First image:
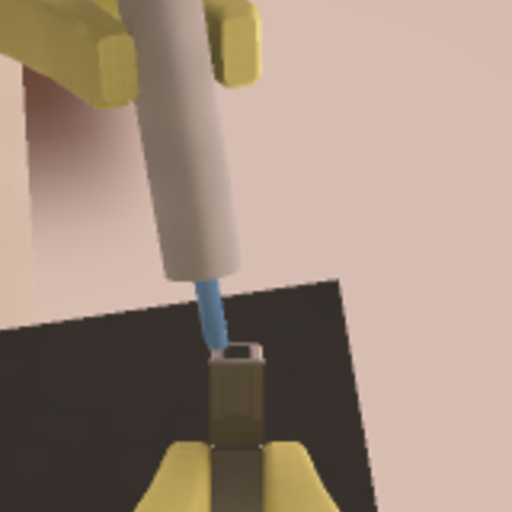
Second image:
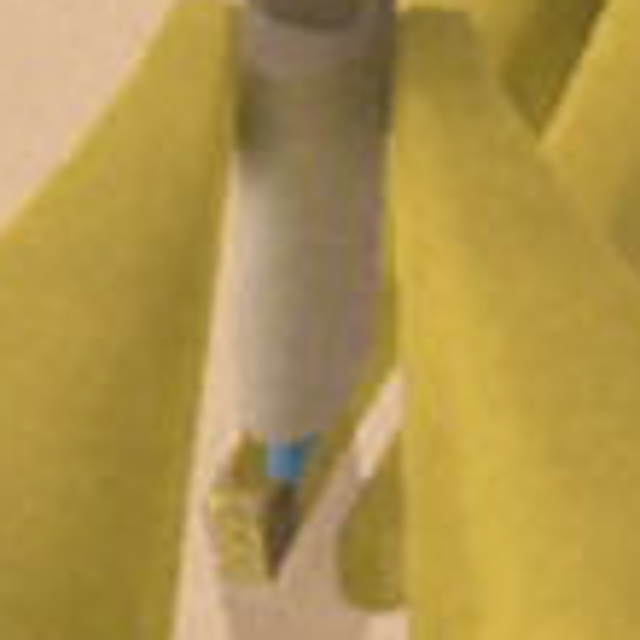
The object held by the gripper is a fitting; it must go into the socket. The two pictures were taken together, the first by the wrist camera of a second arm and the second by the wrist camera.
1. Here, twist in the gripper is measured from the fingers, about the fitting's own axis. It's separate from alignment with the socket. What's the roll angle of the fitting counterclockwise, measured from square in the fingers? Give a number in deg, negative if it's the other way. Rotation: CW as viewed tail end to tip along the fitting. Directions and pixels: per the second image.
-14
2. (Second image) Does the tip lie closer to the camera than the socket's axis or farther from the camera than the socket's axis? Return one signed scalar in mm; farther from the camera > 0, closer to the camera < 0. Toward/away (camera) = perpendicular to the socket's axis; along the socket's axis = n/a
-1.5
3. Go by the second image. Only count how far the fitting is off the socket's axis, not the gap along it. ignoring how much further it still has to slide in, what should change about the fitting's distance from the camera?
make it farther
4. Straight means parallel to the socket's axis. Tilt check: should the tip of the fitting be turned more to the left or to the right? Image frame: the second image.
right
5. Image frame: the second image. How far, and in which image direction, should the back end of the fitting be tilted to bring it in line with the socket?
9° to the left
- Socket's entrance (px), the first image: (236, 351)
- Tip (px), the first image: (216, 342)
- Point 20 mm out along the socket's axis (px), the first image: (236, 162)
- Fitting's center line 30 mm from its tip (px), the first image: (168, 56)
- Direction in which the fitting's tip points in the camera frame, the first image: [0.16, 0.95, 0.29]
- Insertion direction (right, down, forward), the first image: [0.00, 0.97, 0.25]
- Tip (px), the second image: (299, 436)
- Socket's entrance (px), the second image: (273, 435)
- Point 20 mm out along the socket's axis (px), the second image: (230, 212)
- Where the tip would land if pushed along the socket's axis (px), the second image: (301, 445)
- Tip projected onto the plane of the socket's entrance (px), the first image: (216, 351)
